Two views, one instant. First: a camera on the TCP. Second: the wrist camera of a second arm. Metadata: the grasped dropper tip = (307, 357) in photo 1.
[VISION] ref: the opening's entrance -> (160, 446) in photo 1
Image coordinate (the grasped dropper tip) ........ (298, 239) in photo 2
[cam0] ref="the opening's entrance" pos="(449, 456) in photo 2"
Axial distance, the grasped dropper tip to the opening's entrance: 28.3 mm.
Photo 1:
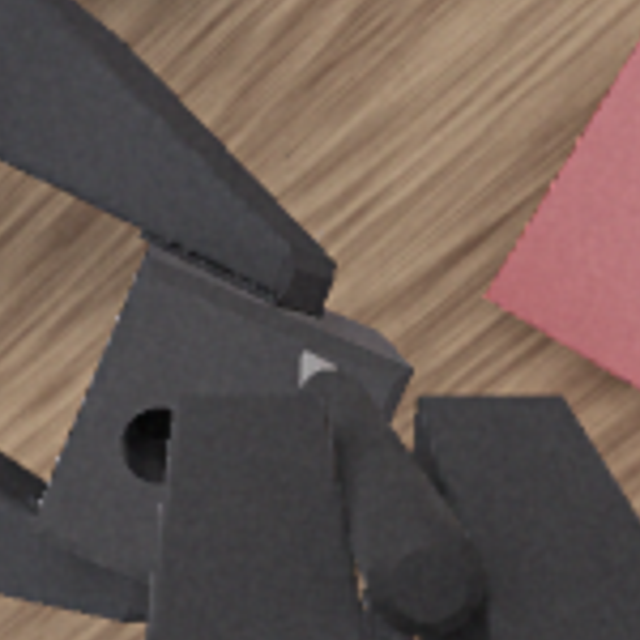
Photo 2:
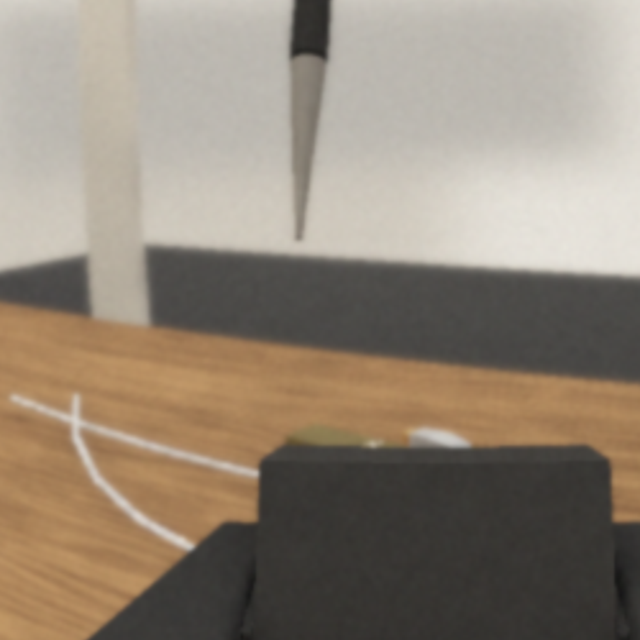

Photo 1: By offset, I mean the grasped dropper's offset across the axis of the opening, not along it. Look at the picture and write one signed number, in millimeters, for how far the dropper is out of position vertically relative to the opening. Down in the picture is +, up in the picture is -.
-14.3 mm
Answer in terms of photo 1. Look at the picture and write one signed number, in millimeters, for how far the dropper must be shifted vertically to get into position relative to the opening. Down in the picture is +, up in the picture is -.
+14.3 mm
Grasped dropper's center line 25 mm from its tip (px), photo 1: (330, 399)
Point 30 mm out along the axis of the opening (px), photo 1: (154, 508)
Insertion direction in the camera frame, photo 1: [0.00, -0.14, 0.99]
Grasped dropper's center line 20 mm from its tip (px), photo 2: (306, 101)
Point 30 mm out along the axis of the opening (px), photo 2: (447, 204)
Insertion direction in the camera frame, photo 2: [0.00, 0.92, -0.38]
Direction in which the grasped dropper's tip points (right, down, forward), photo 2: [0.01, 0.93, -0.38]
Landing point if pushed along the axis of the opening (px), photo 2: (289, 462)
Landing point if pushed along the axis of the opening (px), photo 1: (288, 321)
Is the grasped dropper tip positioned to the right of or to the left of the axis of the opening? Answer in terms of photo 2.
Left
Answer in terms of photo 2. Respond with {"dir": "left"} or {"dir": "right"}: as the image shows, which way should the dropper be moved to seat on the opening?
{"dir": "right"}
